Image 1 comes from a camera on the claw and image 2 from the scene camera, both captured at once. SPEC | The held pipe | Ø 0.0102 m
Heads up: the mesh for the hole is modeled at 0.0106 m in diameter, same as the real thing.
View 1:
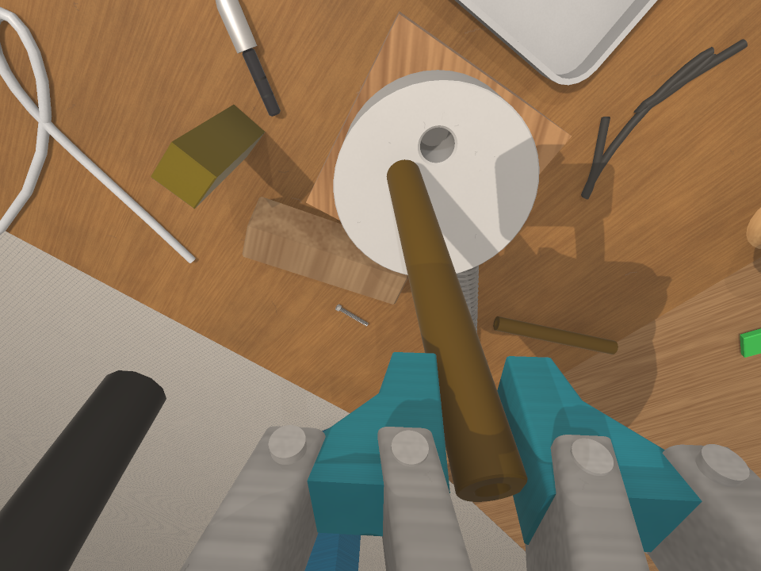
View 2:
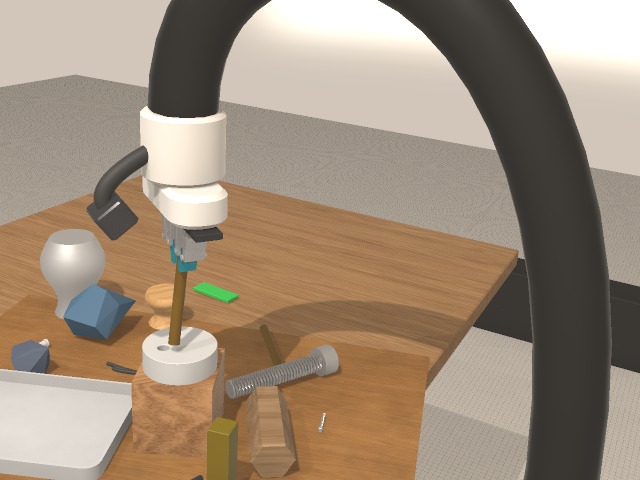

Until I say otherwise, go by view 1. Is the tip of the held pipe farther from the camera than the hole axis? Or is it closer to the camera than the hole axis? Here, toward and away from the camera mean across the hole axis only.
Farther
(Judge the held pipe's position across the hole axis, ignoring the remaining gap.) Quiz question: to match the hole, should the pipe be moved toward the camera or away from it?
Toward it
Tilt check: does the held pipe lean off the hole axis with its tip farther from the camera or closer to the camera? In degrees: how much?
10° closer
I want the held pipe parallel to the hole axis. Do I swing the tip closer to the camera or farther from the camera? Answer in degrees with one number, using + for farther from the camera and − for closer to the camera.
10
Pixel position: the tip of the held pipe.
(403, 175)
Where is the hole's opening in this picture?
(437, 146)
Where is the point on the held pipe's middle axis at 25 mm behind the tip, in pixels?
(417, 224)
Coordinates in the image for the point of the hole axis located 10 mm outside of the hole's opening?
(440, 156)
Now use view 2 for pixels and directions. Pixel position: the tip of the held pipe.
(173, 343)
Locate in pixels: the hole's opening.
(163, 347)
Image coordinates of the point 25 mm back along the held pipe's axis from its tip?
(176, 316)
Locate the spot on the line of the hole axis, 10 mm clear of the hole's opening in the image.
(163, 337)
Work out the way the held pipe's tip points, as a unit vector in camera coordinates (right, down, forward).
[-0.13, 0.97, 0.18]
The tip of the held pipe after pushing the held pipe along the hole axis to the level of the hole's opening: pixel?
(174, 351)
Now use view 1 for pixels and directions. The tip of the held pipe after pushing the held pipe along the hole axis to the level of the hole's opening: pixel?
(403, 166)
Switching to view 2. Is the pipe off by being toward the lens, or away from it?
Toward the lens, 7.9 mm.
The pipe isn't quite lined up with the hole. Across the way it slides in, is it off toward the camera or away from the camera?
toward
